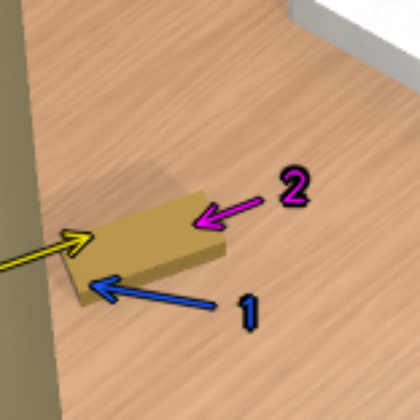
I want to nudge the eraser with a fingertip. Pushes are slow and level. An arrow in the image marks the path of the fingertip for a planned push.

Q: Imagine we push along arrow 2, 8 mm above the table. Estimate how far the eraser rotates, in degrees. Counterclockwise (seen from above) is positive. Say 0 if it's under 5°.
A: 0
